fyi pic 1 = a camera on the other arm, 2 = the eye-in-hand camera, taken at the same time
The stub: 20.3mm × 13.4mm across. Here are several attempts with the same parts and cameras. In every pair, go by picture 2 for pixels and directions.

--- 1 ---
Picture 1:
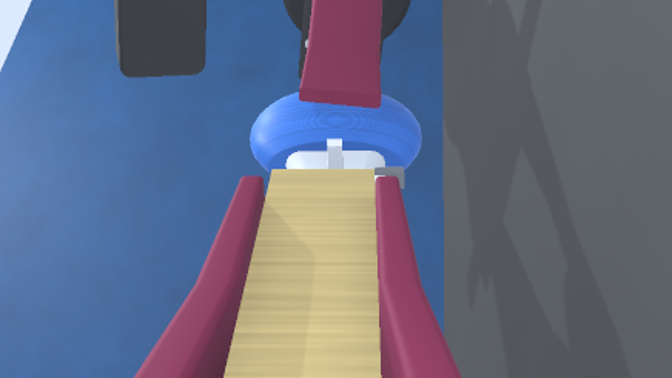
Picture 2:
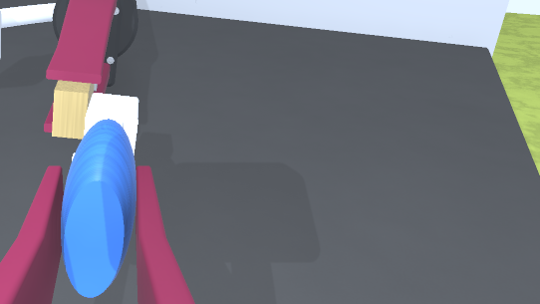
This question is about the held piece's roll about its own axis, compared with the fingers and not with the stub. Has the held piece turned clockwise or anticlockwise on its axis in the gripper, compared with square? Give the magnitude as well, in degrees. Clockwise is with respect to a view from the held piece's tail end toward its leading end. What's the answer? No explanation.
clockwise, 6°
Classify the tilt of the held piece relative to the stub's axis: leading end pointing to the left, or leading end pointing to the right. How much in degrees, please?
right, 2°
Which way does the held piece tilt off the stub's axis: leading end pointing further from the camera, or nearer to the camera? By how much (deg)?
further, 1°
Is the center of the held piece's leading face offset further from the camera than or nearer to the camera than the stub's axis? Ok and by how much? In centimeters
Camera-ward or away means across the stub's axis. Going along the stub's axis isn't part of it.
further, 0.04 cm
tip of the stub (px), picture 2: (69, 115)
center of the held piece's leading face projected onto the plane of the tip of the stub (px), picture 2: (112, 123)

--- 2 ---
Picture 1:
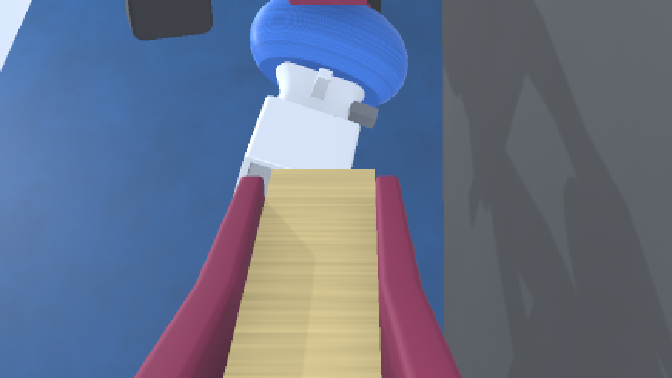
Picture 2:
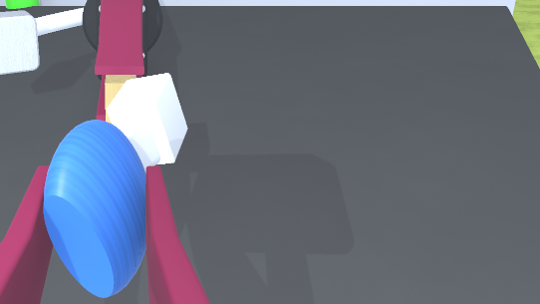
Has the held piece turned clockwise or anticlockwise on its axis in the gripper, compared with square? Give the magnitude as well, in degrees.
anticlockwise, 20°
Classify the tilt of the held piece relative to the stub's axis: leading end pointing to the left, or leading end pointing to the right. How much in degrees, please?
right, 19°
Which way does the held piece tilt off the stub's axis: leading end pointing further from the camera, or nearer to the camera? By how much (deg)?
nearer, 8°
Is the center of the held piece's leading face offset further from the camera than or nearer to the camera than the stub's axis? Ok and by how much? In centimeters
nearer, 0.93 cm
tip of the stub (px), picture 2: (120, 104)
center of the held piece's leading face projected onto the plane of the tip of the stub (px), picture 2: (153, 83)

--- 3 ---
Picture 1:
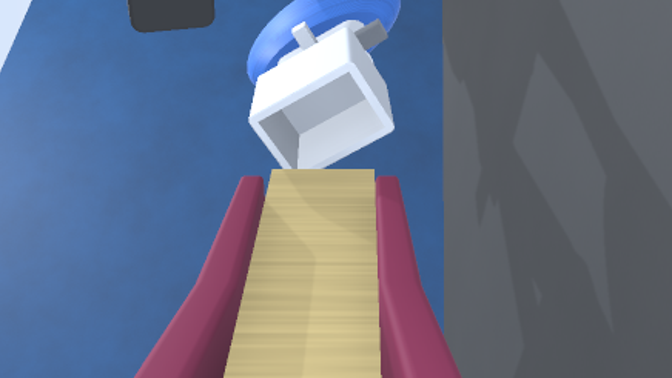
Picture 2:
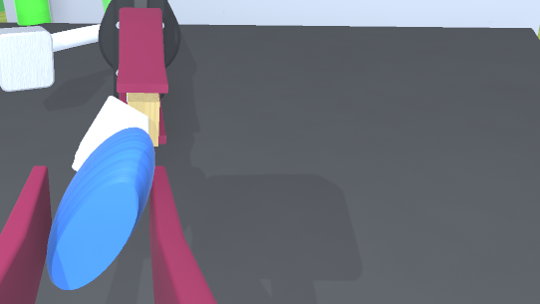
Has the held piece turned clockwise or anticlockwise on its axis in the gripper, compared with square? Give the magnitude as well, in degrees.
clockwise, 31°
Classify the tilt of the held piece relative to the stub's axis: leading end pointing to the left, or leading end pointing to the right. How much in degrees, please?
right, 1°
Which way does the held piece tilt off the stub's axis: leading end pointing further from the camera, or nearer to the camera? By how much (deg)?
further, 3°
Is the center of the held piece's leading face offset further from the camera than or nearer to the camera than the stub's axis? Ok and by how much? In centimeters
nearer, 0.04 cm
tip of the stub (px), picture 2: (143, 124)
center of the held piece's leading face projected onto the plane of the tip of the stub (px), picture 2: (115, 122)
